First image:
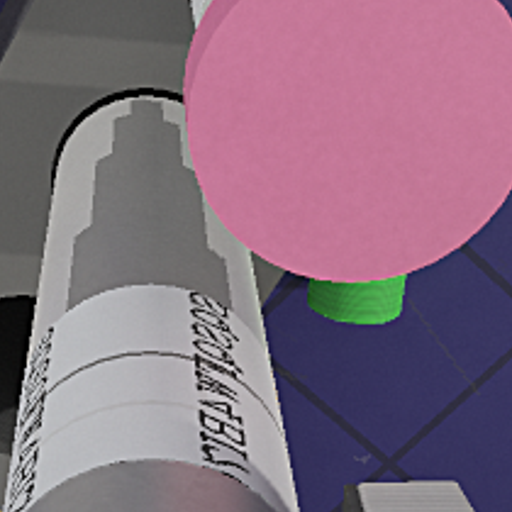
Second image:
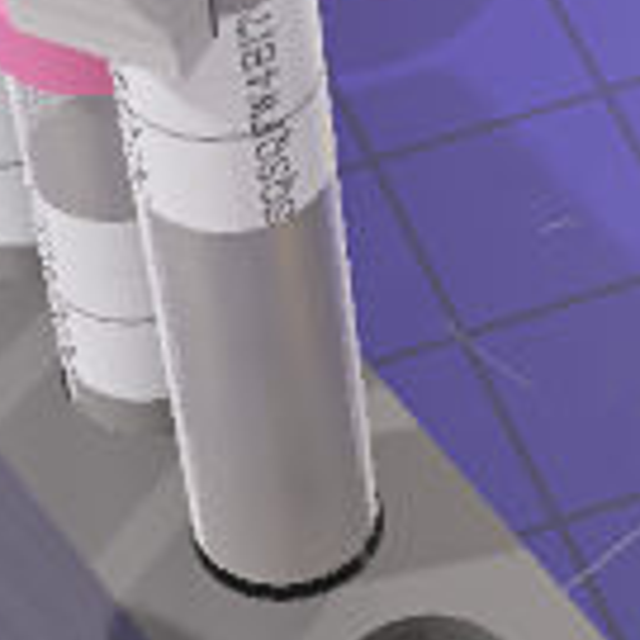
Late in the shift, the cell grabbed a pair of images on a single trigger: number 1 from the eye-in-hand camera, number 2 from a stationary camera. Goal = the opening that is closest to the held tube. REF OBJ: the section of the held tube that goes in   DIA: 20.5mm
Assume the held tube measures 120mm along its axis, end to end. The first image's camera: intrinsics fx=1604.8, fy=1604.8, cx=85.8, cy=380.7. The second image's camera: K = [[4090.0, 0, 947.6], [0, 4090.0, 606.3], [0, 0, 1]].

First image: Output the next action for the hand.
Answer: It's lined up and straight, so slide it straight in.
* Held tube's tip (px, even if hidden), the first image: [145, 181]
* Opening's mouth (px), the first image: [144, 180]
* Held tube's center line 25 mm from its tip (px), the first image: [146, 256]
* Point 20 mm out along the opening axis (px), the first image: [146, 237]
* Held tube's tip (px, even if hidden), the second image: [285, 517]
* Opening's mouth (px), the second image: [287, 524]
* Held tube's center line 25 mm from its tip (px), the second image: [264, 374]
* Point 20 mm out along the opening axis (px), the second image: [271, 411]
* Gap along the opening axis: 0.001 m
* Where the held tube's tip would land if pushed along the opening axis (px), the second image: [286, 523]
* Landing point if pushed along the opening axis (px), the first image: [145, 178]
